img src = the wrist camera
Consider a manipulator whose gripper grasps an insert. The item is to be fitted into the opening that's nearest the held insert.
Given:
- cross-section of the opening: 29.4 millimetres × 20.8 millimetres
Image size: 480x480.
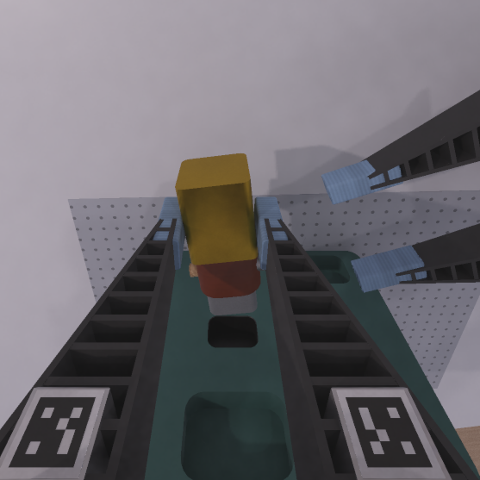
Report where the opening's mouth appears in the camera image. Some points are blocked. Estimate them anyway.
[232, 331]

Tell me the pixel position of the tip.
[233, 301]

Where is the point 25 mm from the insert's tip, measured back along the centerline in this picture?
[228, 267]

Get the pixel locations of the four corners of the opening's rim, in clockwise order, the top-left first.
[209, 316], [255, 316], [258, 347], [207, 347]

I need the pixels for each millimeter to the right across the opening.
1.6

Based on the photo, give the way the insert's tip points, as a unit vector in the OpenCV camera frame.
[0.13, 0.90, 0.42]

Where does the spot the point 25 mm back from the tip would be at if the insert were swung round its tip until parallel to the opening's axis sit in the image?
[234, 267]

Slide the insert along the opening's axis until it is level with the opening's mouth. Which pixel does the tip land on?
[232, 338]

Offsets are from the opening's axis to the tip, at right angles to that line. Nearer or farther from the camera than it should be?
nearer

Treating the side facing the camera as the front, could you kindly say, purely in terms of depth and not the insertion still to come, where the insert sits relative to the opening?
In front of it

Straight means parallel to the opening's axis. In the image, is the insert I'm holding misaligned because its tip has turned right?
Yes

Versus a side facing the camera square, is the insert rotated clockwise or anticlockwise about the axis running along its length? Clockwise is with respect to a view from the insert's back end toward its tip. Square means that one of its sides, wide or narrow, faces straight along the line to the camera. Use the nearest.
Clockwise

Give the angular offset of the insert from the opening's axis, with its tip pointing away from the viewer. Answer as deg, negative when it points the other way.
-1
